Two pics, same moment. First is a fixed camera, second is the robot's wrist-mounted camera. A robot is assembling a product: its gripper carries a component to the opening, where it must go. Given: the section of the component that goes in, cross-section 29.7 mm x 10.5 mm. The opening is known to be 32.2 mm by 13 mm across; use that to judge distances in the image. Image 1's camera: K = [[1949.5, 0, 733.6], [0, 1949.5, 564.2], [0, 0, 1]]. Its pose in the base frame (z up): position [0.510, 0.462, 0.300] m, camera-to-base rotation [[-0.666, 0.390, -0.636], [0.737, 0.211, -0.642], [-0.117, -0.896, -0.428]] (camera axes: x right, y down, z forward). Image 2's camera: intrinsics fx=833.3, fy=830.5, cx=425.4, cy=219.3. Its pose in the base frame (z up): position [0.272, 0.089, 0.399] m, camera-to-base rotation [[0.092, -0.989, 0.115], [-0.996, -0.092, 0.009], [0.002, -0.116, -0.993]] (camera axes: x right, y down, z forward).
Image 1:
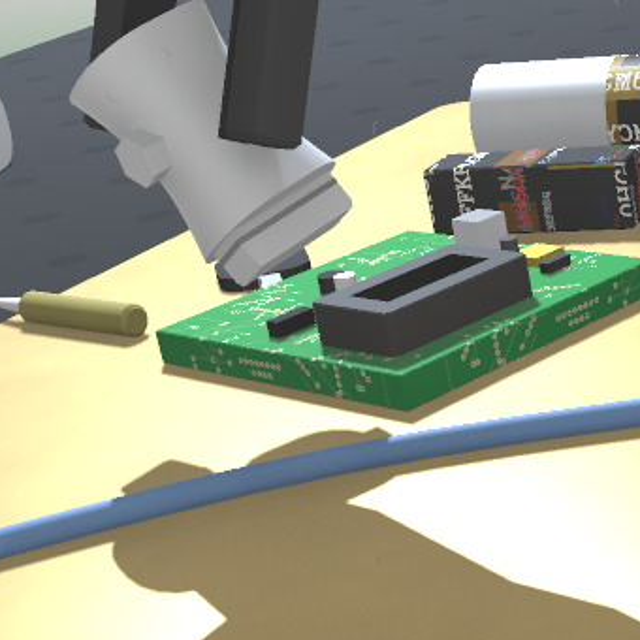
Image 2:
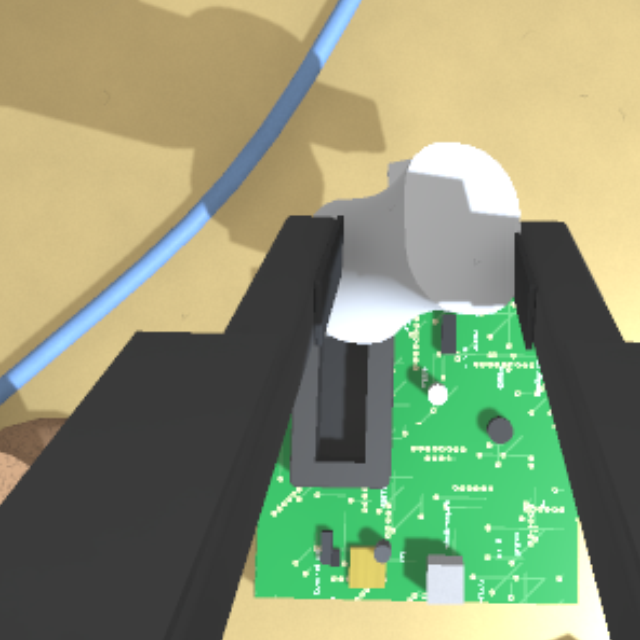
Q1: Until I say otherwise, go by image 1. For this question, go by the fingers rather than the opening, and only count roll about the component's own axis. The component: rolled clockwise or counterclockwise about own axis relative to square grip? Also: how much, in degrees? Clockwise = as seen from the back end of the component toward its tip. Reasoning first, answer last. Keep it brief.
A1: Across its tip, its midline runs from [253, 276] to [343, 216]
Square in the fingers, that would run from [251, 278] to [345, 215]
So it's rolled about 3° counterclockwise
Final answer: counterclockwise, 3°
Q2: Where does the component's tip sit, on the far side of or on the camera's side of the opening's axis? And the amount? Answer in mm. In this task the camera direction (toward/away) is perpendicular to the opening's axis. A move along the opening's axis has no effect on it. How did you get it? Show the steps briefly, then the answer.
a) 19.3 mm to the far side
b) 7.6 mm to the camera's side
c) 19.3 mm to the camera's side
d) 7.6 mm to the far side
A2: Tip at [299, 246], opening at [420, 277]
Gap along the axis ≈ 16.8 mm
Pushed straight in, it lands at [315, 320]
Its miss has a component of 24.3 px towards the camera
Scale that way ≈ 1.26 px/mm
Offset = 24.3 / 1.26 = 19.3 mm
Final answer: c
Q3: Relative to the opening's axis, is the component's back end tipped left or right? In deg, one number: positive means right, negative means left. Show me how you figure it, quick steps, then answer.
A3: Tip at [299, 246]
50 mm back along its center line: [143, 58]
If it were straight, that would be at [247, 8]
The difference has a component of 117.1 px left
At about 4.95 px/mm, that's 117.1 / 4.95 = 23.7 mm
Its back end leans asin(23.7 / 50) = 28° that way, so its tip points right
Final answer: -28
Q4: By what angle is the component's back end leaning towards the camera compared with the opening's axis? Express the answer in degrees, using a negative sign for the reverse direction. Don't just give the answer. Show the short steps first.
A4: If it were straight, the component would be seen about 76° from end-on
It's seen about 97° from end-on
Its back end leans 97 - 76 = 21° away from the camera, so its tip points towards the camera
Final answer: -21
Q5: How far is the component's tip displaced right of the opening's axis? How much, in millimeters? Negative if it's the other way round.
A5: -24.5
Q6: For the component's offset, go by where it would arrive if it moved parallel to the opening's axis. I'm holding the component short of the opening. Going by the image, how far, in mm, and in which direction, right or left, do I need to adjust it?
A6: 24.5 mm, right
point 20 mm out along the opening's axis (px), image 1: [404, 191]
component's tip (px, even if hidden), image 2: [341, 277]
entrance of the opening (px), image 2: [342, 399]
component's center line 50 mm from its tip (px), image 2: [460, 229]
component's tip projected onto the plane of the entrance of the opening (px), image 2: [347, 280]
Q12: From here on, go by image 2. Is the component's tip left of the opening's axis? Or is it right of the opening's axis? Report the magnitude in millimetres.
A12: right, 1.1 mm
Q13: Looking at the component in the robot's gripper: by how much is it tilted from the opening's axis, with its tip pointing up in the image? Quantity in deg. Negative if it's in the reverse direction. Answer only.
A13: -9
